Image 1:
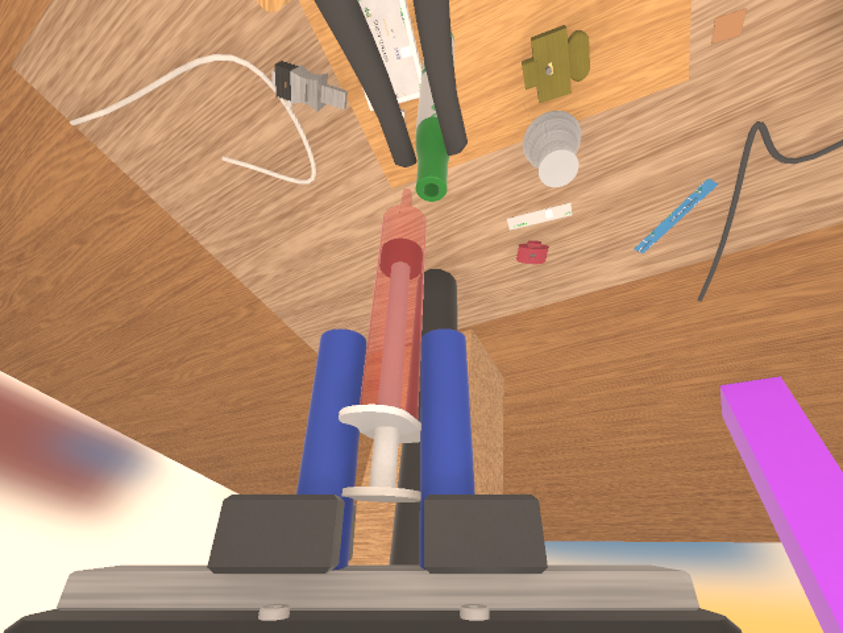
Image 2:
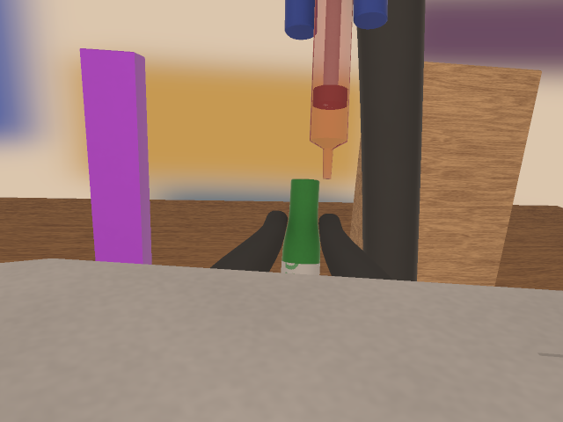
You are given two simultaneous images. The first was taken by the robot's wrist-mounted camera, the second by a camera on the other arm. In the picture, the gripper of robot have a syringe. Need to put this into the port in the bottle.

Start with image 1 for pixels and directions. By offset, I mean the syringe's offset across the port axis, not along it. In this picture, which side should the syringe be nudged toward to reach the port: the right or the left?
It should be nudged toward the right.
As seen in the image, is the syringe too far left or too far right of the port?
Too far left
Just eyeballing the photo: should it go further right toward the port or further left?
It should go further right.
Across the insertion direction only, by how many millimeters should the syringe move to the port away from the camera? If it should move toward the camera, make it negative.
-1.1 mm
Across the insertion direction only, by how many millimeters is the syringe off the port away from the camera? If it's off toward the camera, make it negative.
+1.1 mm
